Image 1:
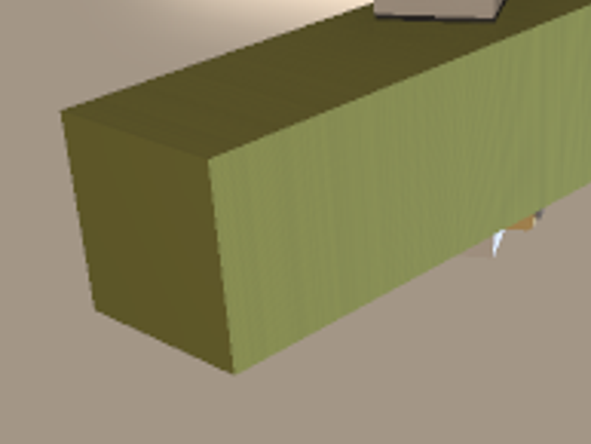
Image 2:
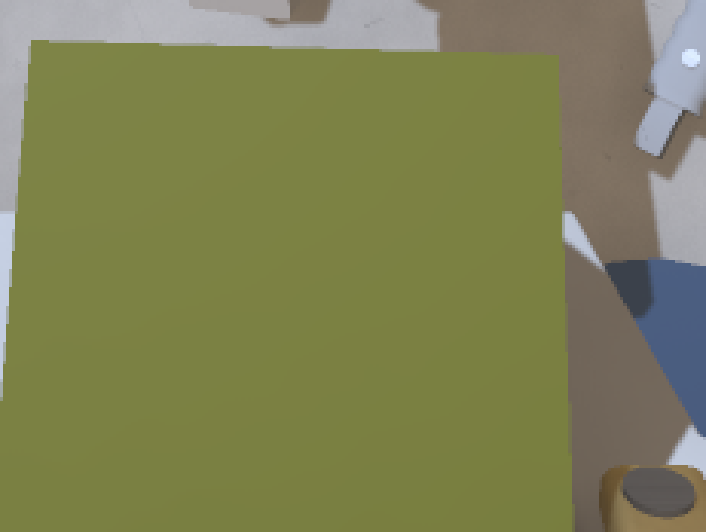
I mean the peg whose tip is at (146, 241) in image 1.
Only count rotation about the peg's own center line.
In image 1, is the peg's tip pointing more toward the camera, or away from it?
toward
